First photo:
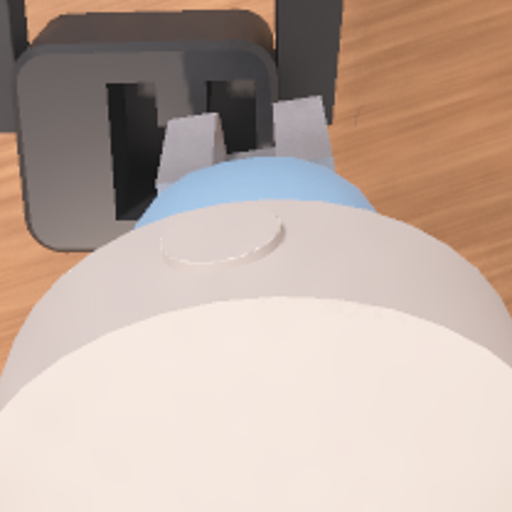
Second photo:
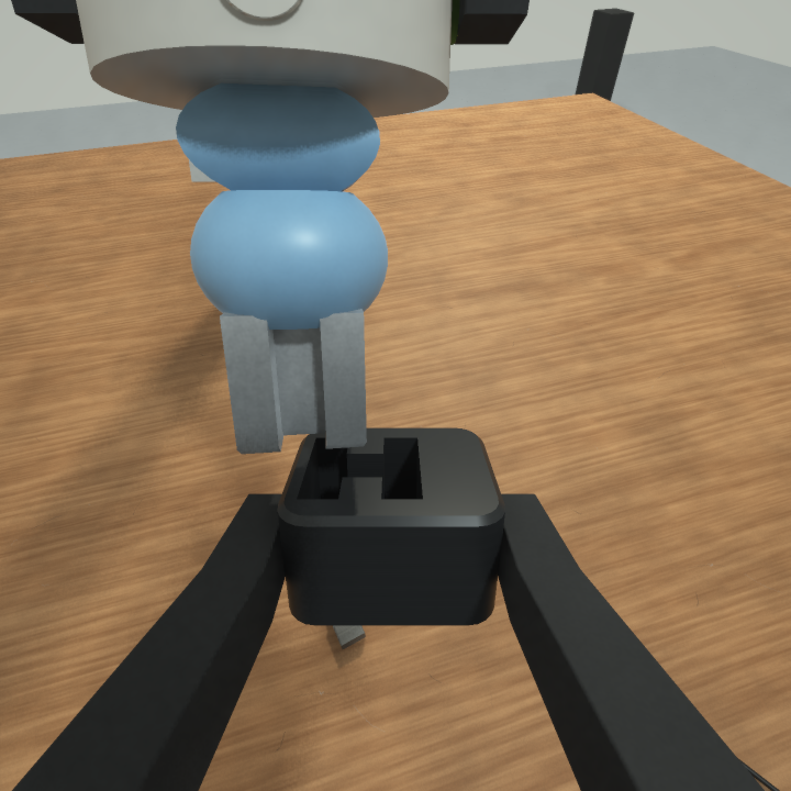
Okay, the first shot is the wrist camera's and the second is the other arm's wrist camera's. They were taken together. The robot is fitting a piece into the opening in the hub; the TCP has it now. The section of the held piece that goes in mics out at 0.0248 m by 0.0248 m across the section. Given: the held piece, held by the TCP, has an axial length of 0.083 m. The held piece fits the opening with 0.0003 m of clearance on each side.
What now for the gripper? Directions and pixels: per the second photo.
Tilt the piece's tail end 3 degrees towards the camera, pivoting on its leading end. Twist it 8 degrees clockwise, as seen from its tail end. Move the piece 12.3 mm right and 2.9 mm towards the camera. Then guide it straight in.

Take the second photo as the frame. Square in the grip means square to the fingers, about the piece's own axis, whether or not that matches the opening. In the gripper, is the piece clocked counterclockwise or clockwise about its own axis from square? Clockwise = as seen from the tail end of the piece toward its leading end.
counterclockwise
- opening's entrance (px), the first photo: [184, 151]
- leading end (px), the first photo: [257, 174]
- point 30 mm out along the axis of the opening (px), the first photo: [172, 217]
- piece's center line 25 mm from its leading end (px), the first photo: [258, 243]
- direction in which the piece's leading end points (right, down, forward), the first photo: [0.00, -0.39, 0.92]
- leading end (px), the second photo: [305, 425]
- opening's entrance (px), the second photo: [363, 465]
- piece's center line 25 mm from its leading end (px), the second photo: [297, 312]
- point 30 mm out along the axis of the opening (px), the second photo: [359, 336]
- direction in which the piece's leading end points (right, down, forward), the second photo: [0.00, 0.94, 0.35]
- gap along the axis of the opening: 9.4 mm
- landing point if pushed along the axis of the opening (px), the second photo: [308, 462]
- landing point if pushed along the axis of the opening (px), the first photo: [256, 155]
